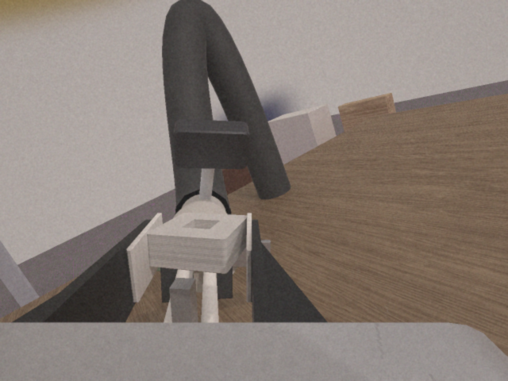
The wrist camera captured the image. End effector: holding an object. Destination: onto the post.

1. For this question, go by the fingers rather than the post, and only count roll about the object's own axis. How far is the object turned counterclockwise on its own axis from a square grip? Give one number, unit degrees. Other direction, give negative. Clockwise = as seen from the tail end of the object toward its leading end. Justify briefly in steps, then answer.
Across its leading end, its midline runs from (169, 251) to (239, 256)
Square in the fingers, that would run from (165, 254) to (241, 253)
So it's rolled about 15° clockwise
Answer: -15

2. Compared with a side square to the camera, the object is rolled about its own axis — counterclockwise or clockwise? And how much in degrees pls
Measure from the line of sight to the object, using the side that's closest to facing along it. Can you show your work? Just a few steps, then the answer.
Across its leading end, its midline runs from (169, 251) to (239, 256)
Square to the camera, that would run from (164, 257) to (240, 250)
So it's rolled about 25° clockwise
Answer: 25 degrees clockwise

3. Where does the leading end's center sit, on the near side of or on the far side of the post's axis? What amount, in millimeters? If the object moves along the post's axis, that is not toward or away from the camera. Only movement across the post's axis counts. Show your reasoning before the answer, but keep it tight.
Leading end at (203, 253), post at (182, 283)
Gap along the axis ≈ 13.3 mm
Pushed straight on, it lands at (205, 288)
Its miss has a component of 7.8 px to the near side
Scale that way ≈ 1.48 px/mm
Offset = 7.8 / 1.48 = 5.3 mm
Answer: 5.3 mm to the near side

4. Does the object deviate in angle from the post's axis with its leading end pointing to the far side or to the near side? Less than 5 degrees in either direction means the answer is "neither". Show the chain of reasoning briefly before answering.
If it were straight, the object would be seen about 65° from end-on
It's seen about 68° from end-on
Its tail end leans 68 - 65 = 3° to the far side, so its leading end points to the near side
Answer: neither

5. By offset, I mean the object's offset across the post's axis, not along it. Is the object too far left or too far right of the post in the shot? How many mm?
Right, 7.7 mm

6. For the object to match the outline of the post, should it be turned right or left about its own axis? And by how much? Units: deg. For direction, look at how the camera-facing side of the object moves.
8 degrees right

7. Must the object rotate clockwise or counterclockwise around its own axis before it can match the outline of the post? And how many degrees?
8 degrees counterclockwise

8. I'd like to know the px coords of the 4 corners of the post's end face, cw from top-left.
(176, 277), (195, 278), (189, 289), (169, 288)

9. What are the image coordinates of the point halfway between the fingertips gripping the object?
(205, 234)

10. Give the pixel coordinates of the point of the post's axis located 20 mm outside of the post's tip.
(179, 232)

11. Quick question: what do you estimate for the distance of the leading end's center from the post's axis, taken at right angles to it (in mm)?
9.3
